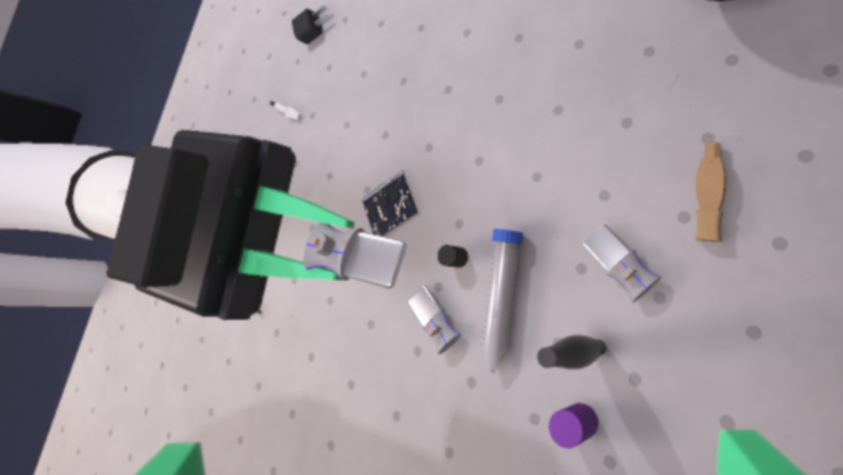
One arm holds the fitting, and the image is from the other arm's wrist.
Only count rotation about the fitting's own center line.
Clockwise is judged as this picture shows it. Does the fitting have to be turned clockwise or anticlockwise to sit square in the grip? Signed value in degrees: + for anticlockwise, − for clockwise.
+10.9
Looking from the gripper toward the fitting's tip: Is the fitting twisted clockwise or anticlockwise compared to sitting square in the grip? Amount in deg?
Anticlockwise, 10.9 degrees
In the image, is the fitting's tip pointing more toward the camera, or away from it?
Toward
